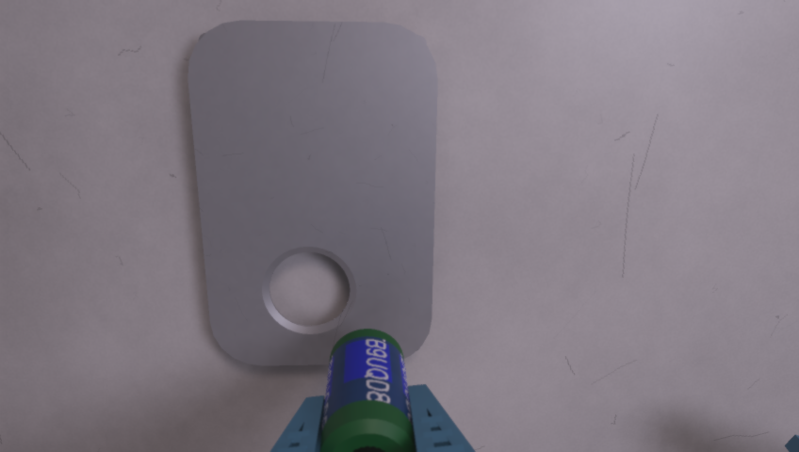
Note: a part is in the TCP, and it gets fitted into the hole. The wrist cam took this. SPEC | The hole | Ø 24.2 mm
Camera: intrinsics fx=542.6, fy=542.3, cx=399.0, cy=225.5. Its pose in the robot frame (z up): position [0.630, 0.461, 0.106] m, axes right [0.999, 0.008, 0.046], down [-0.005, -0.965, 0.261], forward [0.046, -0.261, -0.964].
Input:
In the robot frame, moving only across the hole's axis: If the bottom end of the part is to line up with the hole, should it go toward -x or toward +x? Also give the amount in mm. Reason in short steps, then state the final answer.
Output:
Move to the right ≈ -19.2 mm, along [0.99, -0.16, 0.00]
Move further from the camera ≈ -10.8 mm, along [-0.16, -0.99, 0.00]
x: -19.2 × 0.99 + -10.8 × -0.16 = -17.3 mm
So: -x, 17.3 mm
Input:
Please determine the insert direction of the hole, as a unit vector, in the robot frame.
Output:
[0.00, 0.00, -1.00]
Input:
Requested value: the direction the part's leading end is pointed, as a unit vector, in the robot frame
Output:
[-0.02, 0.06, -1.00]
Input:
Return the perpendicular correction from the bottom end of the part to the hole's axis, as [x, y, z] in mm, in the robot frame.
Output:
[-17.2, 13.7, 0.0]
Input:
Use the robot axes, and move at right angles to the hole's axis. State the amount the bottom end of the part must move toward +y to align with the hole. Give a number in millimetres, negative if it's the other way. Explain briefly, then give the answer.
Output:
Move to the right ≈ -19.2 mm, along [0.99, -0.16, 0.00]
Move further from the camera ≈ -10.8 mm, along [-0.16, -0.99, 0.00]
y: -19.2 × -0.16 + -10.8 × -0.99 = 13.8 mm
So: 13.8
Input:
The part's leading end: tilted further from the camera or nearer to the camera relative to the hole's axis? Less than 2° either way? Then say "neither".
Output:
nearer
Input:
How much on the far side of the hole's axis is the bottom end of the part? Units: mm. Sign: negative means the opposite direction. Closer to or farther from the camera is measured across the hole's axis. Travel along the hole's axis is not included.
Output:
10.8
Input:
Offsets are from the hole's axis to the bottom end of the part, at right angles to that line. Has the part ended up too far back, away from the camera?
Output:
Yes
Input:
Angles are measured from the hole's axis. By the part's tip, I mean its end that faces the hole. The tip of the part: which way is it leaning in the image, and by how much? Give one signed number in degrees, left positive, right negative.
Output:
2°
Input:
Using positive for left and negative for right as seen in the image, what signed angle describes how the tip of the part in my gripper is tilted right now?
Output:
2°
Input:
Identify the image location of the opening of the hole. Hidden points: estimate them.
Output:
(309, 291)
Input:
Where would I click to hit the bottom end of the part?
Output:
(366, 357)
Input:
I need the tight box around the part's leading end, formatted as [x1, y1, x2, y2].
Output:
[337, 331, 395, 382]
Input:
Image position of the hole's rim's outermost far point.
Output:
(304, 327)
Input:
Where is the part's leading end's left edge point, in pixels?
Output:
(337, 354)
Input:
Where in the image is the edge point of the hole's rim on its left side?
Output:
(269, 285)
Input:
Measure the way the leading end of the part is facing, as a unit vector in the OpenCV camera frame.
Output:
[-0.06, -0.32, 0.95]
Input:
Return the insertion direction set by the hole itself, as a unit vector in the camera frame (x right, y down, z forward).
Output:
[-0.05, -0.26, 0.96]
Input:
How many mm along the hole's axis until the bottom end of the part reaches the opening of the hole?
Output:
15.7 mm
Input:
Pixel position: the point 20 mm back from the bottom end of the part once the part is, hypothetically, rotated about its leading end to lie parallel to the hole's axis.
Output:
(365, 398)
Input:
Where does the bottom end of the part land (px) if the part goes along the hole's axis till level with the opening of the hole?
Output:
(367, 332)
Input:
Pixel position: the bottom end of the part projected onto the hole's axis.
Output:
(302, 313)
